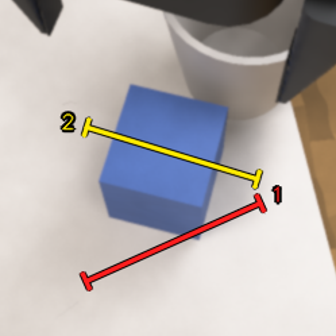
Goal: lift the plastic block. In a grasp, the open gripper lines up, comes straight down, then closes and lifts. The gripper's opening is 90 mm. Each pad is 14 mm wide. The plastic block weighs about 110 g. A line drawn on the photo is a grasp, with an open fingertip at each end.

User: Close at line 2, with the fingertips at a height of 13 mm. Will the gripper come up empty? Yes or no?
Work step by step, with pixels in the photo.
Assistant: Open fingertips: (86, 127) and (257, 179)
Way in: clear.
The fingers overlap it by 41 mm from their tips.
Width at the pads: 47 mm
Once gripped, the pads press on it head-on.
Weight: about 110 g
Center of mass: (166, 164), 12 mm horizontally from the middle of where it's gripped
The pads can hold that.
Answer: No
